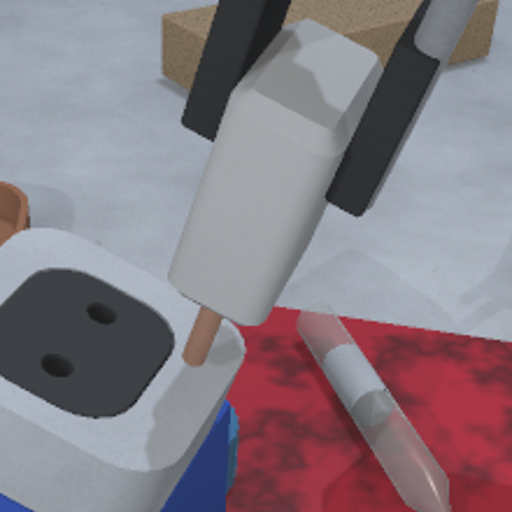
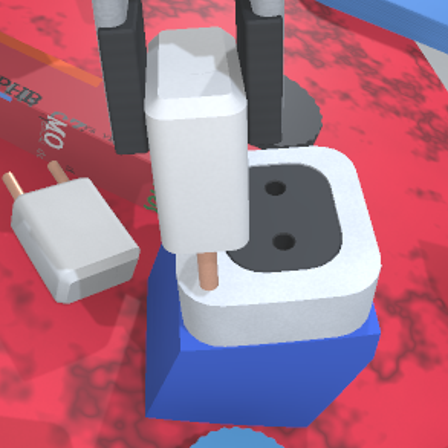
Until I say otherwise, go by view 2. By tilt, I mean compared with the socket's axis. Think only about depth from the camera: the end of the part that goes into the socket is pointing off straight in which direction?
Toward the camera
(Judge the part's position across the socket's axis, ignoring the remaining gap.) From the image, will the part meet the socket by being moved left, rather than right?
No
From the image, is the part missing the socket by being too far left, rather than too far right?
Yes
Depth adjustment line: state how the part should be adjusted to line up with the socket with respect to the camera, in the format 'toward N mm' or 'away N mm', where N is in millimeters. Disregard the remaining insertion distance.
away 16.8 mm
